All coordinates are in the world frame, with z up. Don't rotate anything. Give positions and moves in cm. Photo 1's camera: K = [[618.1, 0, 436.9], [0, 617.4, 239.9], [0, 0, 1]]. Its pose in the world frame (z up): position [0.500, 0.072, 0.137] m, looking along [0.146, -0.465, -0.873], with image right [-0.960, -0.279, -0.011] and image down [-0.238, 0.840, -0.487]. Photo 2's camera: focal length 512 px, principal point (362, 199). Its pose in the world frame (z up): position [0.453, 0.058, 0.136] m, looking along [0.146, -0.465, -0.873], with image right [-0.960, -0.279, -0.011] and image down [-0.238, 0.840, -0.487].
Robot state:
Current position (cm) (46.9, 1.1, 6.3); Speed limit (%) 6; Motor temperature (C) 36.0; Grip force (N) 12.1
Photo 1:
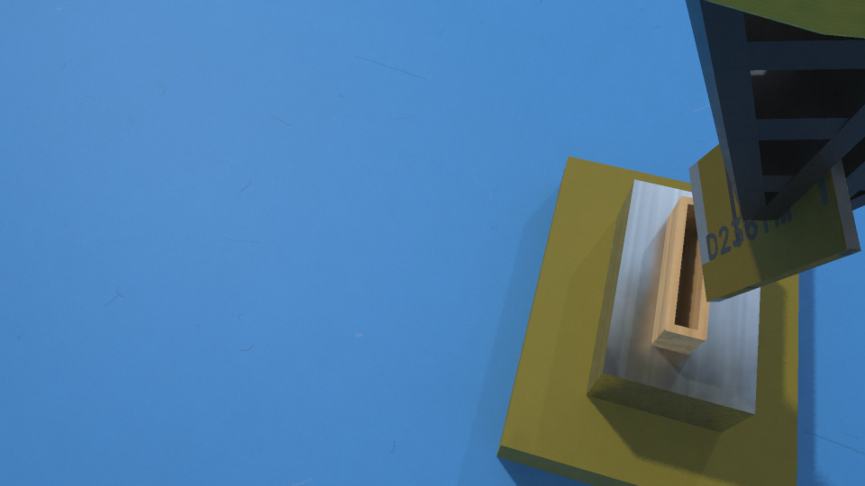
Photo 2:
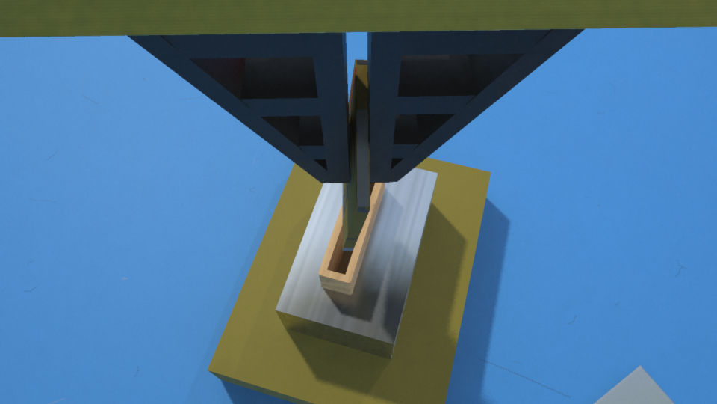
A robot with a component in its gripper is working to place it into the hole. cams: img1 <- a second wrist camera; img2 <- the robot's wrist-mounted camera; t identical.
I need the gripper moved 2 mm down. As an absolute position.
(46.9, 1.1, 6.1)
